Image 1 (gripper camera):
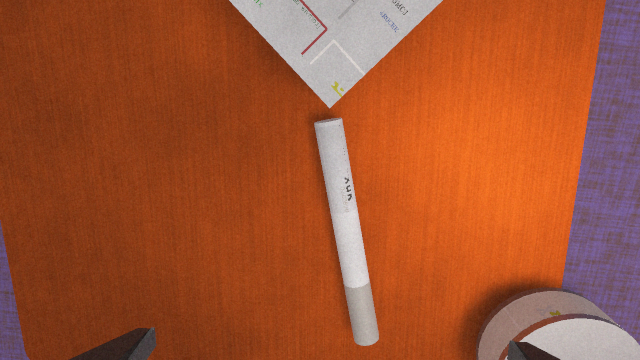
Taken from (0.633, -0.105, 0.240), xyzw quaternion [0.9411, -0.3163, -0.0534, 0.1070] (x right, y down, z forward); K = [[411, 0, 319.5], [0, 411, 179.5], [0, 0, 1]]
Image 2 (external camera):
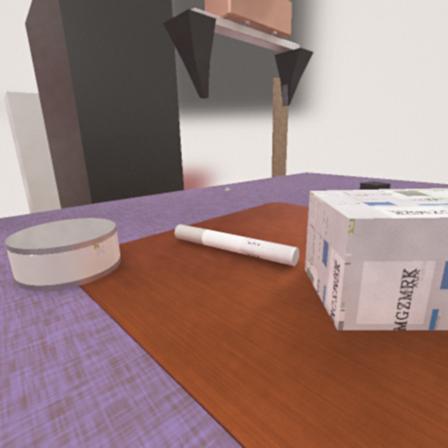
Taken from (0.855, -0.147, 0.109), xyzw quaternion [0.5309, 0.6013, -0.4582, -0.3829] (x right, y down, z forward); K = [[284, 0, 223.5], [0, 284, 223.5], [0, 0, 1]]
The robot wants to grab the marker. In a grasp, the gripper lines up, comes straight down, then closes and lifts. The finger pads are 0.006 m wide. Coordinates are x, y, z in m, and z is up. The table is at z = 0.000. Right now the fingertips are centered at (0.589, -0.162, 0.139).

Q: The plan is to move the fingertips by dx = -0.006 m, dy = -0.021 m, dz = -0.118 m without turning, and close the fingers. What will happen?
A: The fingers miss it, and close on air.
